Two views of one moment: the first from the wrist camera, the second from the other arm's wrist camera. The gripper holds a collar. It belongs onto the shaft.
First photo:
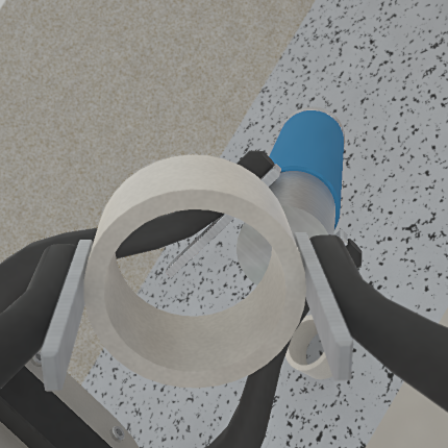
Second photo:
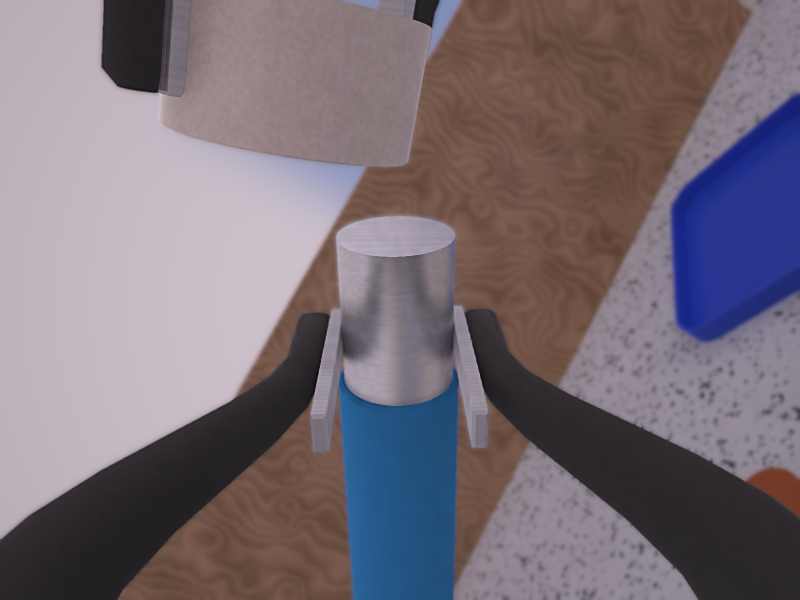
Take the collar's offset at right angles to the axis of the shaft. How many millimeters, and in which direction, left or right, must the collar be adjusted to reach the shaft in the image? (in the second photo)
16.2 mm, right
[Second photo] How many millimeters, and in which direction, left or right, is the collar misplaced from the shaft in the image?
16.2 mm, left
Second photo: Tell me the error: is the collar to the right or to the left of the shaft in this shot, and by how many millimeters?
To the left, 16.2 millimeters
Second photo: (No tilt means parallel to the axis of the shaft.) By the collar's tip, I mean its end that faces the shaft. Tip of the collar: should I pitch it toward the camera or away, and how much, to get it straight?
Away, 6.3°
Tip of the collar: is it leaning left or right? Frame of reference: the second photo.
Left.
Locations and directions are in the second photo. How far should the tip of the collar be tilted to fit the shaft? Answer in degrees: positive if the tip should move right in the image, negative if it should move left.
+11.6°
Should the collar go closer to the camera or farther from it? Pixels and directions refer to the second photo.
Farther
